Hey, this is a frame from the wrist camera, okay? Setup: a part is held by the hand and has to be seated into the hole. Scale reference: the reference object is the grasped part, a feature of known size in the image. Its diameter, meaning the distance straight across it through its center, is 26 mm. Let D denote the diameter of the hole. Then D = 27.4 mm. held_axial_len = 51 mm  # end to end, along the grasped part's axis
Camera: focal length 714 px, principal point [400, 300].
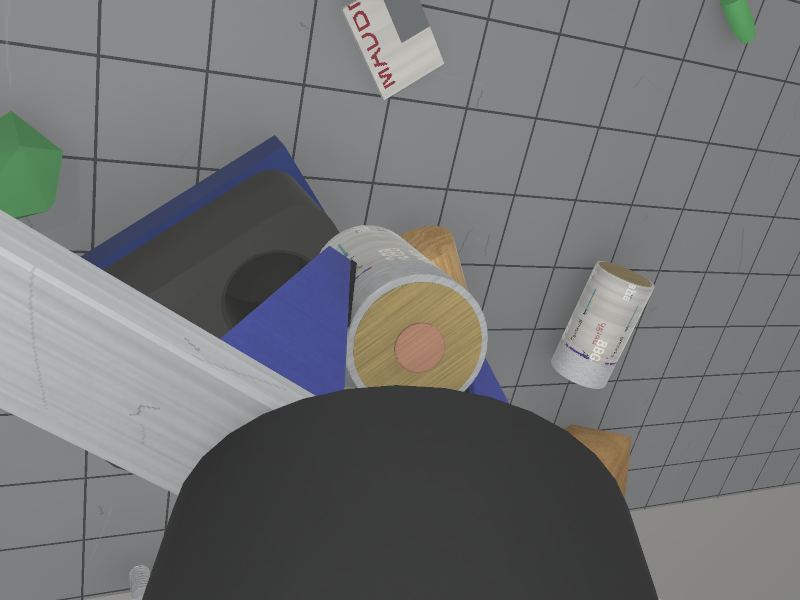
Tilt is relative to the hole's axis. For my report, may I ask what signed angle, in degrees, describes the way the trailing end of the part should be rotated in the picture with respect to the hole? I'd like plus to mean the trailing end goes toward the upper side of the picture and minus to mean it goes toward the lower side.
-7.6°
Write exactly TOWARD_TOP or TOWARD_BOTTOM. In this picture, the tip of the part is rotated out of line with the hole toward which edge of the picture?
TOWARD_BOTTOM
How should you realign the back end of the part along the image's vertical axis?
Tilt it down
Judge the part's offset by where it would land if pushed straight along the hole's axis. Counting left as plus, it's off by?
-17.7 mm
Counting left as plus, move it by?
17.7 mm
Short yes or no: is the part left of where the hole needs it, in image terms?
No
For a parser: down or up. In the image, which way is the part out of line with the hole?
up
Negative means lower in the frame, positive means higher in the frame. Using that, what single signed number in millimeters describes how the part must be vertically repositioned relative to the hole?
-14.1 mm
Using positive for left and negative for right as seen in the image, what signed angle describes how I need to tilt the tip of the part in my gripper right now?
6.4°
